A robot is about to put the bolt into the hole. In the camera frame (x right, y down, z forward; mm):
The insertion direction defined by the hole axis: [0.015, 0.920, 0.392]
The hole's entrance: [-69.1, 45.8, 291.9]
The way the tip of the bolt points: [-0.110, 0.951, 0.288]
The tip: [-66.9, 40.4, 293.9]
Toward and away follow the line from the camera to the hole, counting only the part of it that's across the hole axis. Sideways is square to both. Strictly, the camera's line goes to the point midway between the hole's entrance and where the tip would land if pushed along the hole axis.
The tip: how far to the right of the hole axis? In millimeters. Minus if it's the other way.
3
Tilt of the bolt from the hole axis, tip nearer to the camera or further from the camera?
nearer
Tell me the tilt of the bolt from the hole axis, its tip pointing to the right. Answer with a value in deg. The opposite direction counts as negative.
-9
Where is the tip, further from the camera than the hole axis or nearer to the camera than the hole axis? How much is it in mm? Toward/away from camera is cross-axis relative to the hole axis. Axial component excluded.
3 mm further
